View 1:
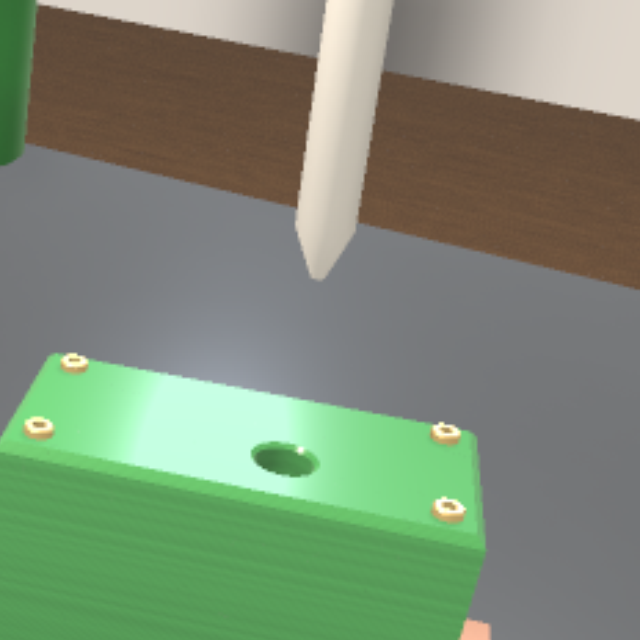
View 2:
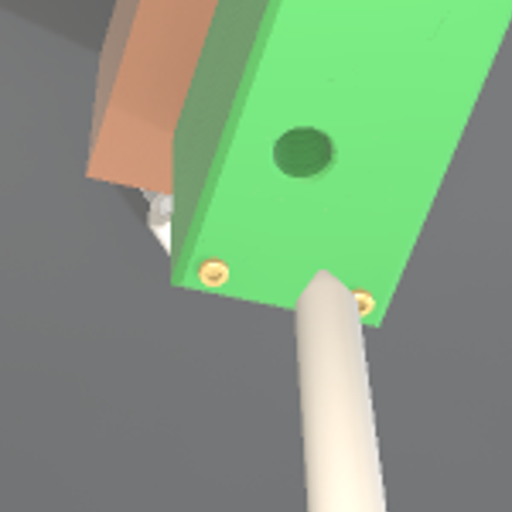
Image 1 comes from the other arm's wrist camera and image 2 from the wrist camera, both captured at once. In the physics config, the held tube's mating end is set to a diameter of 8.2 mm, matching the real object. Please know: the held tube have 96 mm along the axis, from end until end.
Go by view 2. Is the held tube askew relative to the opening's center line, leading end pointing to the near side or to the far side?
Far side
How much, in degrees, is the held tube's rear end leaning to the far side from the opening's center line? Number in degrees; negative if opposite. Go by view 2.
-3
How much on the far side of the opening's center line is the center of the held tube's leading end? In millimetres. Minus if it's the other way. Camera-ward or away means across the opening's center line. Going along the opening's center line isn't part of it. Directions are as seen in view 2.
0
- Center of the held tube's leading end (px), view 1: (317, 276)
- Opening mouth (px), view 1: (284, 458)
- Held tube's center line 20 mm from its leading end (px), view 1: (338, 138)
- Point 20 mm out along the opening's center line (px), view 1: (309, 338)
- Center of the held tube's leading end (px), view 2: (323, 276)
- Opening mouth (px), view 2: (302, 155)
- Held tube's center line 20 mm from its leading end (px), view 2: (333, 374)
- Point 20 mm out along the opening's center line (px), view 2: (312, 236)
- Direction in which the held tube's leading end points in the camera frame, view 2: [-0.07, -0.39, 0.92]
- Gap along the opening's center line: 29 mm
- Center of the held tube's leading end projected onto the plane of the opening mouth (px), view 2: (307, 152)
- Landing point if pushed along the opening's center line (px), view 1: (281, 456)
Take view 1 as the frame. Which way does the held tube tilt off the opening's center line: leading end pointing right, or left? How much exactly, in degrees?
3 degrees right
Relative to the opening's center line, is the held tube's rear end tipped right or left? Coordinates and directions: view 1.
Left
